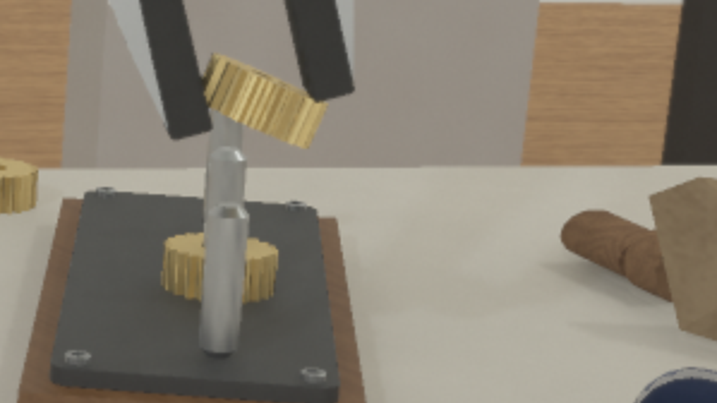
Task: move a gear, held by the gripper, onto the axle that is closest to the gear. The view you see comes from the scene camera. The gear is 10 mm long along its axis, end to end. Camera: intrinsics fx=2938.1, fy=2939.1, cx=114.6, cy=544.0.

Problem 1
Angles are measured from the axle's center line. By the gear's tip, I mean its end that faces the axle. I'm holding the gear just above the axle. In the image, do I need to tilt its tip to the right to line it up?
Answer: Yes

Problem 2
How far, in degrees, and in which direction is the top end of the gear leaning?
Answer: 19.4° to the right

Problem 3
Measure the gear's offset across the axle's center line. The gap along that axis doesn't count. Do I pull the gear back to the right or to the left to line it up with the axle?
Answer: left

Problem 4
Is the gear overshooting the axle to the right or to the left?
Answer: right

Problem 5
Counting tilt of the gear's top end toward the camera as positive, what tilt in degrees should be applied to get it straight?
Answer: 7.0°

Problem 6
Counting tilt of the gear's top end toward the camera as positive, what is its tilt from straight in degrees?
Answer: -7.0°
